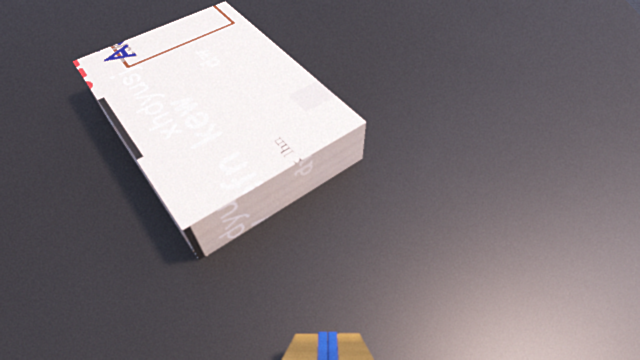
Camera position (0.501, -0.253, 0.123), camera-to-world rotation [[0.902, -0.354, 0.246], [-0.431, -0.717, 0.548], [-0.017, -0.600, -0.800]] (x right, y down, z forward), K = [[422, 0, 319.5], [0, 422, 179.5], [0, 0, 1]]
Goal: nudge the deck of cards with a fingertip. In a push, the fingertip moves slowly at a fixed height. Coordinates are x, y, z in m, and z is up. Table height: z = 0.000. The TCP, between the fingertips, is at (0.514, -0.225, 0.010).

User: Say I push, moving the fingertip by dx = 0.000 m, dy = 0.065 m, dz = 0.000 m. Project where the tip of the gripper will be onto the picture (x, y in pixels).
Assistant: (243, 170)

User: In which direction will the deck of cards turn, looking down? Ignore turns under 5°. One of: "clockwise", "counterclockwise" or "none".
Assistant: none

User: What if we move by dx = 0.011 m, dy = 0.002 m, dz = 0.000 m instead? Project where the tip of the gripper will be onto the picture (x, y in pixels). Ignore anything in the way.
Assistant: (362, 318)

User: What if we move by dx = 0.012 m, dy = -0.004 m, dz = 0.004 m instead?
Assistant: (375, 334)

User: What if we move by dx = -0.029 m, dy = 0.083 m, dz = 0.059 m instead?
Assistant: (65, 1)

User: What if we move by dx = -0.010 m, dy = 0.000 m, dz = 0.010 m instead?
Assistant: (289, 352)
